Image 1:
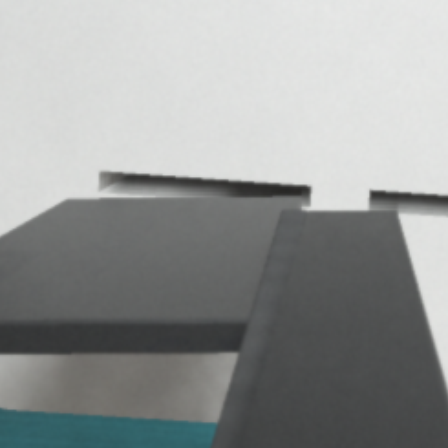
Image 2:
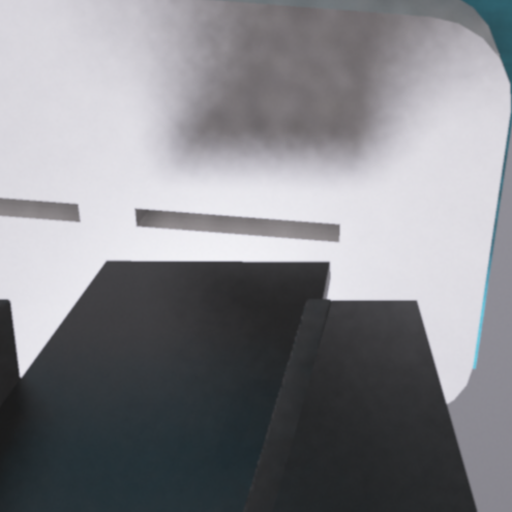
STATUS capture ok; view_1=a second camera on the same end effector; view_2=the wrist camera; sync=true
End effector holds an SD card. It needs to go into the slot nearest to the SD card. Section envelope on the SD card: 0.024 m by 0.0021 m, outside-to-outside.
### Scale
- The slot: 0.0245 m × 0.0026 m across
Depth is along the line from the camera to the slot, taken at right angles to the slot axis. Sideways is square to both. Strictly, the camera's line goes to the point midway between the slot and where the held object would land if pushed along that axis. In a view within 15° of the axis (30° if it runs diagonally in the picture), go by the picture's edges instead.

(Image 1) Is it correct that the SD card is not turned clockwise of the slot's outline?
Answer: Yes
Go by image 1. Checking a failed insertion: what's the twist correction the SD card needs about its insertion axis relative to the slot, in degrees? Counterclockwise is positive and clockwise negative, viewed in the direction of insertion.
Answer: -4°
